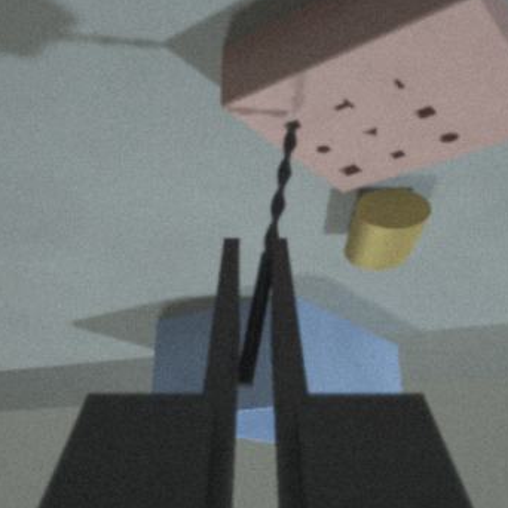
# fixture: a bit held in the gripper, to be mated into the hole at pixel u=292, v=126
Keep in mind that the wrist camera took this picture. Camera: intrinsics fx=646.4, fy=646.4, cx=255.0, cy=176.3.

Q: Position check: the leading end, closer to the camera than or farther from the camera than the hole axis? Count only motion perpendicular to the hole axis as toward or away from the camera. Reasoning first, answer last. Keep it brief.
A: Leading end at [294, 122], hole at [292, 126]
Gap along the axis ≈ 2.2 mm
Pushed straight in, it lands at [293, 114]
Its miss has a component of 11.3 px closer to the camera
Scale that way ≈ 2.43 px/mm
Offset = 11.3 / 2.43 = 4.7 mm
Final answer: closer

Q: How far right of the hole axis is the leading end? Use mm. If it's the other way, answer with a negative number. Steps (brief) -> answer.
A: Leading end at [294, 122], hole at [292, 126]
Gap along the axis ≈ 2.2 mm
Pushed straight in, it lands at [293, 114]
Its miss has a component of 1.8 px right
Scale that way ≈ 4.45 px/mm
Offset = 1.8 / 4.45 = 0.4 mm
Final answer: 0.4

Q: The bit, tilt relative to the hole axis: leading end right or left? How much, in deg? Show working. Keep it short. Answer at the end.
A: Leading end at [294, 122]
50 mm back along its center line: [251, 345]
If it were straight, that would be at [301, 352]
The difference has a component of 49.7 px left
At about 5.46 px/mm, that's 49.7 / 5.46 = 9.1 mm
Its rear end leans asin(9.1 / 50) = 10° that way, so its leading end points right
Final answer: 10° right

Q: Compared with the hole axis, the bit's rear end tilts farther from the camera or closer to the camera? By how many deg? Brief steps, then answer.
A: If it were straight, the bit would be seen about 57° from end-on
It's seen about 55° from end-on
Its rear end leans 57 - 55 = 2° closer to the camera, so its leading end points farther from the camera
Final answer: 2° closer
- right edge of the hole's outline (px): [301, 125]
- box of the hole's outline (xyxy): [283, 121, 301, 130]
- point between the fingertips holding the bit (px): [255, 290]
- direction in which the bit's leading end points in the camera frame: [0.18, -0.85, 0.49]
